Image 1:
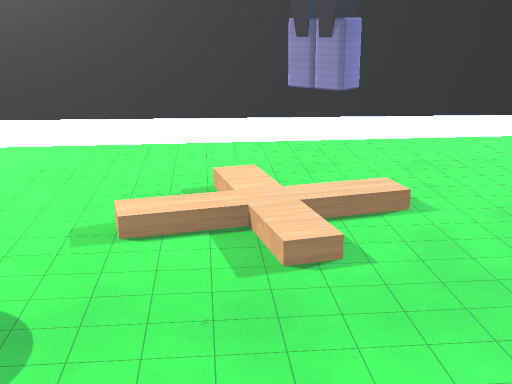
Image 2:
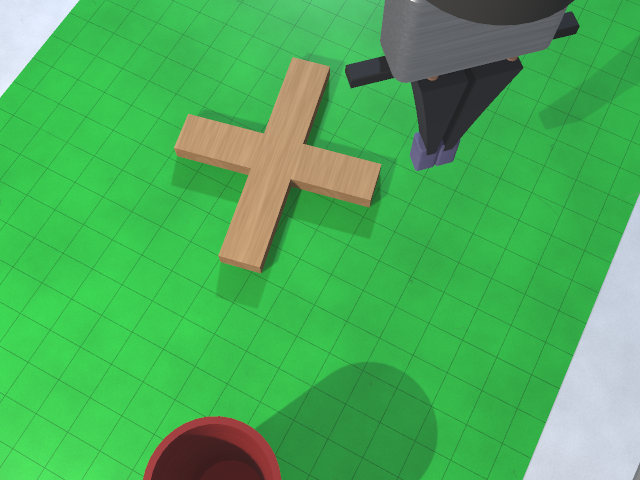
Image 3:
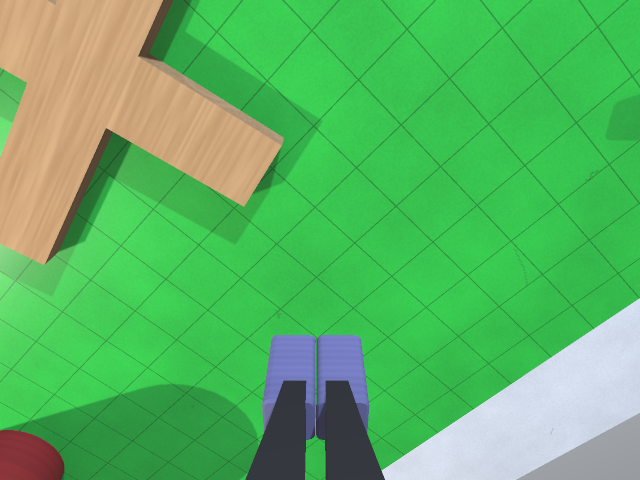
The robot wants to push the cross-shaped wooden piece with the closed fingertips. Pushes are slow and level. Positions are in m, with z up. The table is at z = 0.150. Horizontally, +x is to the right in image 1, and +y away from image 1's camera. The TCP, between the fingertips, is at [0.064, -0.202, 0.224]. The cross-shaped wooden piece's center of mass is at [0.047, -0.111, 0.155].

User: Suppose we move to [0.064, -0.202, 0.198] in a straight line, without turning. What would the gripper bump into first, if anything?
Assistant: Nothing
